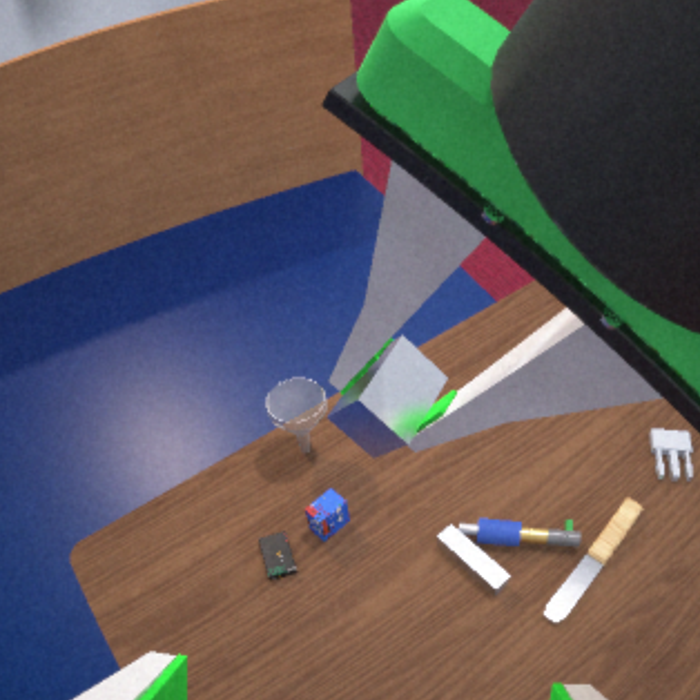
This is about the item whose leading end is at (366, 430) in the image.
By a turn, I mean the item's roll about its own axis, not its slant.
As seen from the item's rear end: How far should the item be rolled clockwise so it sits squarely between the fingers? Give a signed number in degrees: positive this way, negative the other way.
8
